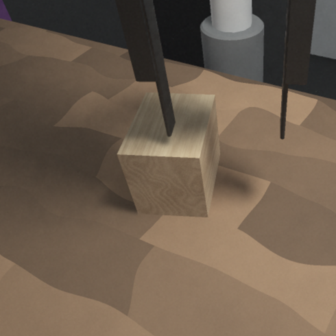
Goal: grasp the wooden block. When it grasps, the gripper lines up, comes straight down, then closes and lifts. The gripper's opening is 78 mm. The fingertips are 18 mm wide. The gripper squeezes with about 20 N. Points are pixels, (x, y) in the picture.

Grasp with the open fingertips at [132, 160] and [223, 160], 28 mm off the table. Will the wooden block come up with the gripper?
Yes
